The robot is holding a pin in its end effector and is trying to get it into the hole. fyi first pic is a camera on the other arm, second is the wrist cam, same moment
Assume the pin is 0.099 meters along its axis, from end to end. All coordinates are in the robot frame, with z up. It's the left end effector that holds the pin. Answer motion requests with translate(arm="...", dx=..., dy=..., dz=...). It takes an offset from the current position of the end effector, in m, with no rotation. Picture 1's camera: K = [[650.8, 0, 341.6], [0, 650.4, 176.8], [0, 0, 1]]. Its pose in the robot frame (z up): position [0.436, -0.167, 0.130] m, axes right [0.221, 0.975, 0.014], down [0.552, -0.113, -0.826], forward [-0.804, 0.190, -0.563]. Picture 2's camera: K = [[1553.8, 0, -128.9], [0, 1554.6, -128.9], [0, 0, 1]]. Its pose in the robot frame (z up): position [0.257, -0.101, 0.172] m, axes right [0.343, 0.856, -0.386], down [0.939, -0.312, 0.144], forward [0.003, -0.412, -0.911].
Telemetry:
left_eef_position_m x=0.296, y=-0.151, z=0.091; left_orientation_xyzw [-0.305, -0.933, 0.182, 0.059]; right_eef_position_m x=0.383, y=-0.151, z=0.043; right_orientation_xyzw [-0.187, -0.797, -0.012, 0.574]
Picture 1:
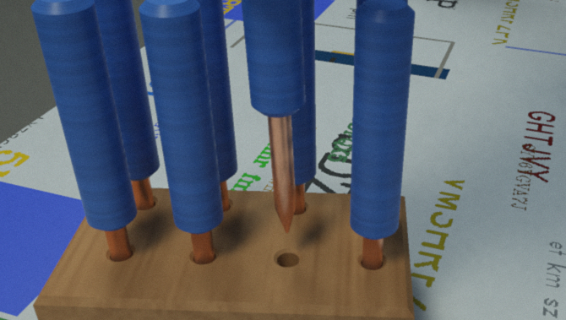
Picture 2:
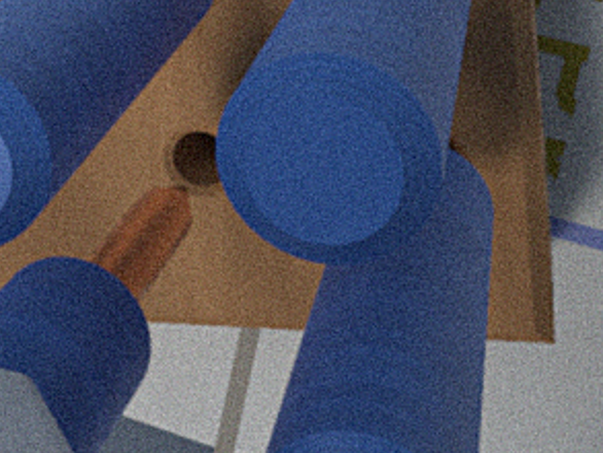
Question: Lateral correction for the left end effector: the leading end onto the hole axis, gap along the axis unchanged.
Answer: translate(arm="left", dx=0.000, dy=0.000, dz=0.000)
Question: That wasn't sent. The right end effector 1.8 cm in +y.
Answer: translate(arm="right", dx=0.000, dy=0.018, dz=0.000)
